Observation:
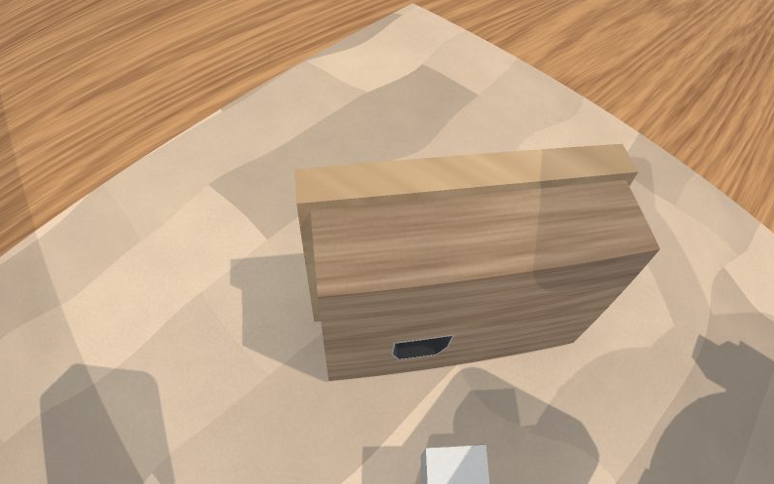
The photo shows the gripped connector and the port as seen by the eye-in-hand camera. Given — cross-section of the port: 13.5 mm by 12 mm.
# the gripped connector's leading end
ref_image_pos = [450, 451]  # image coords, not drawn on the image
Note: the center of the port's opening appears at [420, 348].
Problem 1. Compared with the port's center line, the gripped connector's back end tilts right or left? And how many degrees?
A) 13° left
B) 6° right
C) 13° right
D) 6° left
D
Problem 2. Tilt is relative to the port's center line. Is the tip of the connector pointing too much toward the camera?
No
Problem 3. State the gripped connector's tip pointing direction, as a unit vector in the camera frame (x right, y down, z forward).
[0.01, -0.75, 0.67]
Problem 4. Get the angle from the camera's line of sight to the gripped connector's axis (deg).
79°
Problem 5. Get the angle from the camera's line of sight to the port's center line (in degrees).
71°
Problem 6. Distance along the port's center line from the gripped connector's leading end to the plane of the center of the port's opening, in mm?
26.0 mm
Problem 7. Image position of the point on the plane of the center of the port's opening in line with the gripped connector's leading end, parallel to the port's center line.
[430, 345]
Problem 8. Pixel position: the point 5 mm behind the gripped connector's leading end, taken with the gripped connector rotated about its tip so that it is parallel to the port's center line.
[454, 472]
